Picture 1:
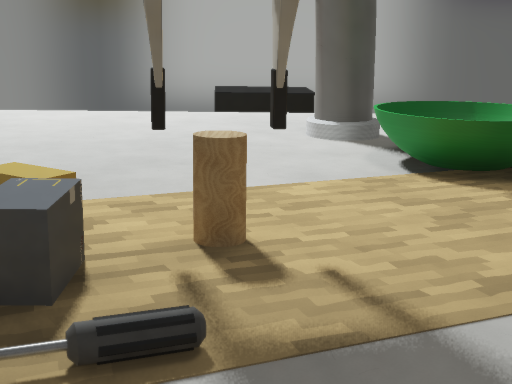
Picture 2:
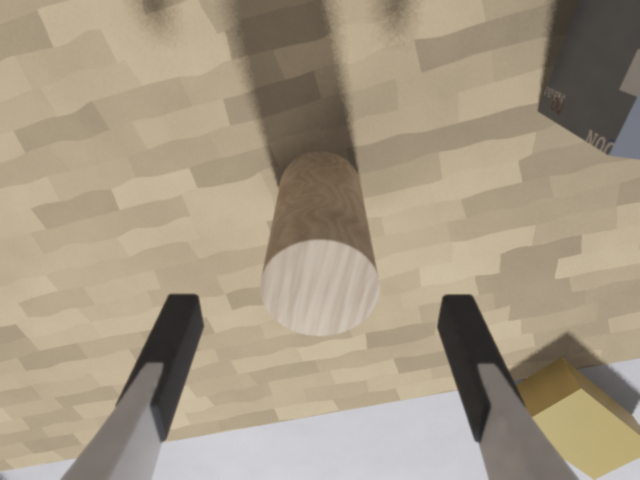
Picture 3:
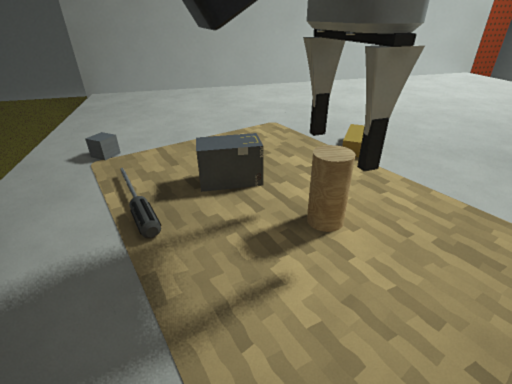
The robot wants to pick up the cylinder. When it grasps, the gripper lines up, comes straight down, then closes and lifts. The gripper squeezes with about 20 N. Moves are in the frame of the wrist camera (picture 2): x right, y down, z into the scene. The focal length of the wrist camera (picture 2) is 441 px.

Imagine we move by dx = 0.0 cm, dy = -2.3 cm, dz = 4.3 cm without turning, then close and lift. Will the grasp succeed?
Yes
